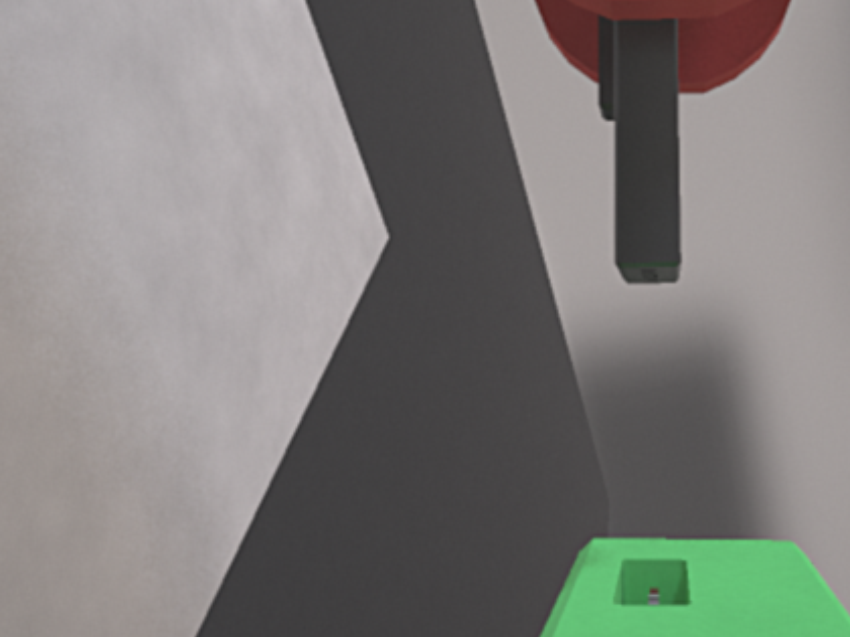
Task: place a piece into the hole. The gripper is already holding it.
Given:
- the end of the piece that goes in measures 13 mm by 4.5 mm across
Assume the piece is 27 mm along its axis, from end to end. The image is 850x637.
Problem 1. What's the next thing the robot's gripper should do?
It's lined up and straight, so guide it straight in.
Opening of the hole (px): [653, 579]
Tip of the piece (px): [649, 276]
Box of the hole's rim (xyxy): [611, 558, 691, 606]
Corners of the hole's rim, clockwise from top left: [622, 558], [686, 559], [691, 606], [611, 605]
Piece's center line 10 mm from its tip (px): [648, 144]
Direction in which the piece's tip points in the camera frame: [0.00, 0.98, -0.19]
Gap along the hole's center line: 21.0 mm
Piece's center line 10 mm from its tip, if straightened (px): [648, 144]
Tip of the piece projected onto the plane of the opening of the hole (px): [653, 579]
